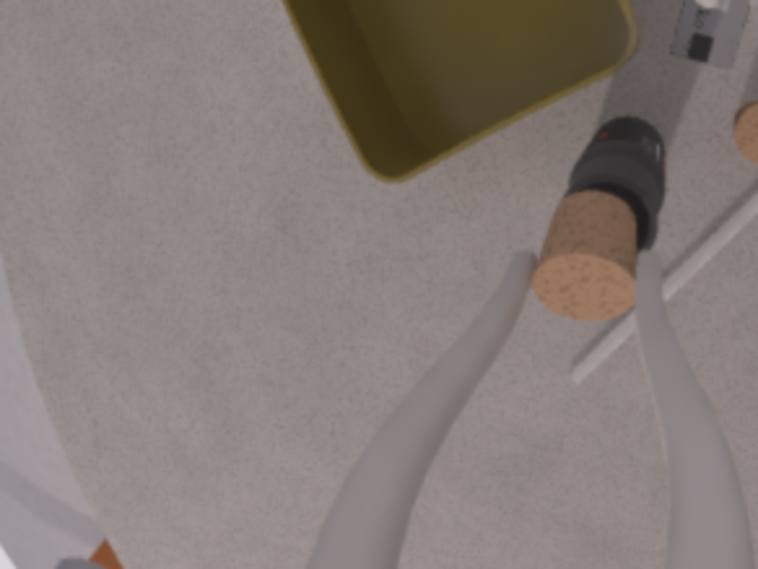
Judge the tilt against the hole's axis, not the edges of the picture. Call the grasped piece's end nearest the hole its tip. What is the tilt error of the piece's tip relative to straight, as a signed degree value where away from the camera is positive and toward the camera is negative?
-25°
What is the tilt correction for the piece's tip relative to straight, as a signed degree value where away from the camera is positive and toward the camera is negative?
+25°
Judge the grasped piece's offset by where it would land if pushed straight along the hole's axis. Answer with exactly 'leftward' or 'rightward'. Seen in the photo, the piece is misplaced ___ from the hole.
leftward
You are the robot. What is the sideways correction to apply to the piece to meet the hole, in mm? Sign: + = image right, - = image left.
+3.6 mm
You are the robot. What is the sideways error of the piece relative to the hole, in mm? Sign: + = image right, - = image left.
-3.6 mm
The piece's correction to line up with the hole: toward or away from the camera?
Away
